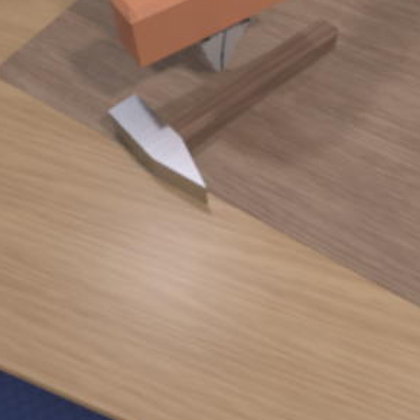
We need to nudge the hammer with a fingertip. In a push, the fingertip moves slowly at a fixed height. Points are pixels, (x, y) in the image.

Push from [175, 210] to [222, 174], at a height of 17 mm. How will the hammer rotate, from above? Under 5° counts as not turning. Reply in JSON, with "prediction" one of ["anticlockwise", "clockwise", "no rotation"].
{"prediction": "anticlockwise"}
